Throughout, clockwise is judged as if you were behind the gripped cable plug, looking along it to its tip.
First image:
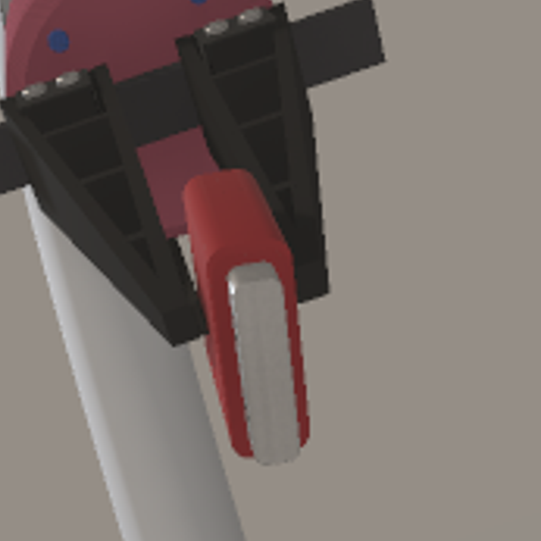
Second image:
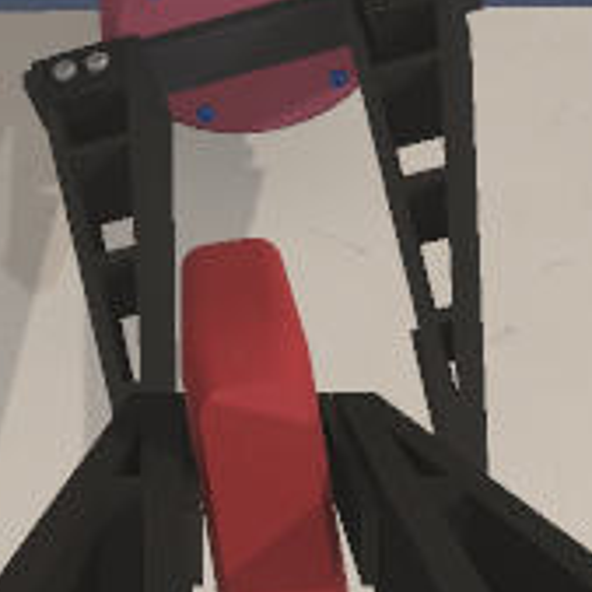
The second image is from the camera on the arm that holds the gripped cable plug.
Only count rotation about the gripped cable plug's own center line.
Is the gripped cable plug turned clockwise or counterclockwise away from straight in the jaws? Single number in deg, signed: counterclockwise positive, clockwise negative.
9
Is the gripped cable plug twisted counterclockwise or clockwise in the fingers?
counterclockwise
